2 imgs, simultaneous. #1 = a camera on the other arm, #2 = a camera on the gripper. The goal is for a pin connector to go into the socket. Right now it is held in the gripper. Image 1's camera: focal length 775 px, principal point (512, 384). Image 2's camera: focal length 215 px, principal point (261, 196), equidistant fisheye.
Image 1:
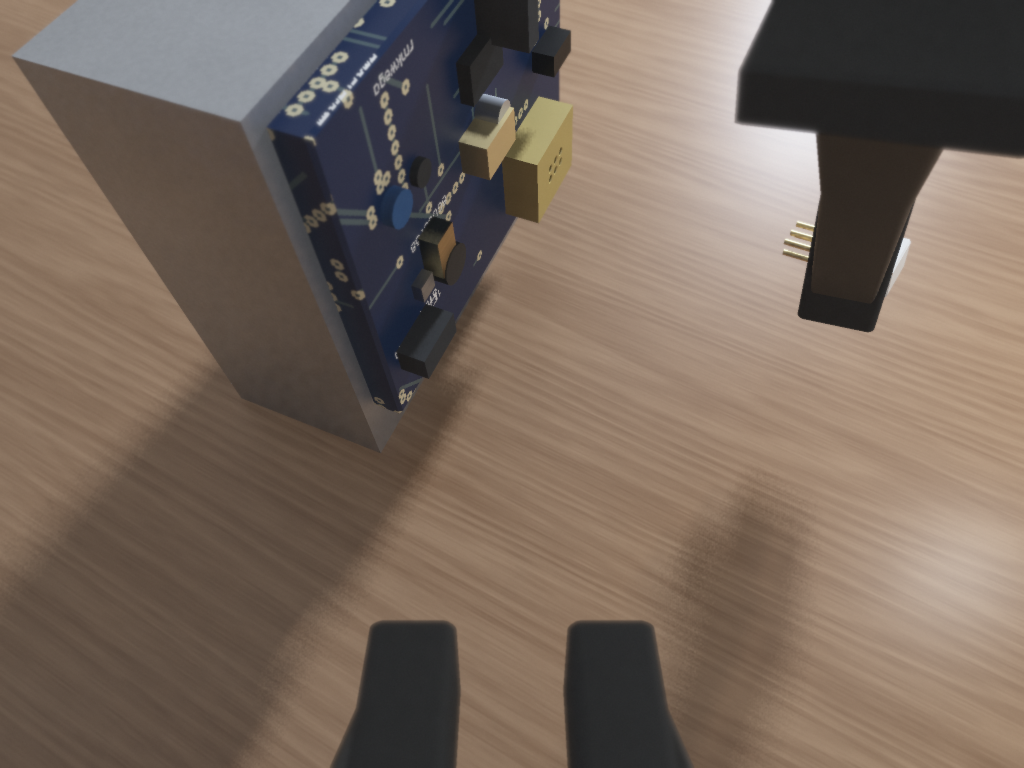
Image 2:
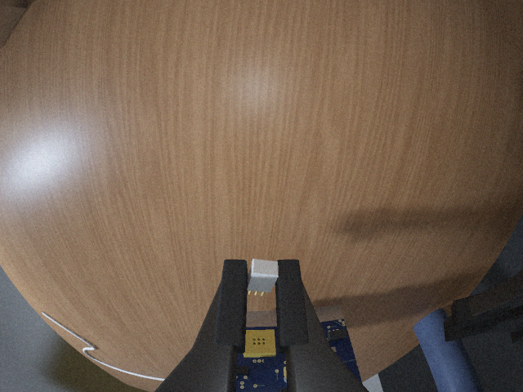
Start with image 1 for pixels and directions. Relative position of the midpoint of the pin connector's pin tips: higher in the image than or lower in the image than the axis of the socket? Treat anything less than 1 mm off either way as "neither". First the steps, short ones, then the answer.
Tip at (790, 238), socket at (555, 165)
Gap along the axis ≈ 45.6 mm
Pushed straight in, it lands at (556, 174)
Its miss has a component of 8.4 px toward the bottom of the picture
Scale that way ≈ 5.35 px/mm
Offset = 8.4 / 5.35 = 1.6 mm
Answer: Lower

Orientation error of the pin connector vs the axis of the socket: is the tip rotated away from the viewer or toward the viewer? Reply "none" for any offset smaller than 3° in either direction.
Away

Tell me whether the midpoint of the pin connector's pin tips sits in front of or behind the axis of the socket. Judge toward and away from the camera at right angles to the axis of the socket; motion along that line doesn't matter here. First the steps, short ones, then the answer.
Image 1: tip at (790, 238), socket at (555, 165)
Image 2: tip at (255, 291), socket at (259, 341)
Let g be the gap along the axis, d the offset away from image 1's camera, and s the offset downward in image 1
s ≈ 1.6 mm
In image 1 it looks 44.5 mm out along the axis: 0.96 g + 0.28 d = 44.5
In image 2 it looks -0.5 mm across the axis (right is positive): -0.7 d + 0.72 s = -0.5
Solving: g = 45.7 mm, d = 2.4 mm
Answer: Behind

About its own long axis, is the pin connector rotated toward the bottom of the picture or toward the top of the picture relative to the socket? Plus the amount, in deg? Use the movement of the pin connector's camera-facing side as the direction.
Up, 2°
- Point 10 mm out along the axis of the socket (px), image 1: (604, 178)
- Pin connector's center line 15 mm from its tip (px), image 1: (874, 262)
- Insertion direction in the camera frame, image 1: [-0.91, -0.32, 0.25]
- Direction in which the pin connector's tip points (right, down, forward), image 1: [-0.80, -0.37, 0.48]
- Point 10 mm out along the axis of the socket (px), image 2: (258, 334)
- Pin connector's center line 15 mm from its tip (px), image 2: (263, 273)
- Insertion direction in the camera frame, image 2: [0.01, 0.88, 0.48]
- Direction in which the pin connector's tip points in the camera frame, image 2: [-0.19, 0.77, 0.61]
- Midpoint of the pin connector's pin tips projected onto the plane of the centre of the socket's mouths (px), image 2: (258, 337)

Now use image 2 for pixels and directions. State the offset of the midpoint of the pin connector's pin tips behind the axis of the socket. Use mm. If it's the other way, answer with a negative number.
+2.7

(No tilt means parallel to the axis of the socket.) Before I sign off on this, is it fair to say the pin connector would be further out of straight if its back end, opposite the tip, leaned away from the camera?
No
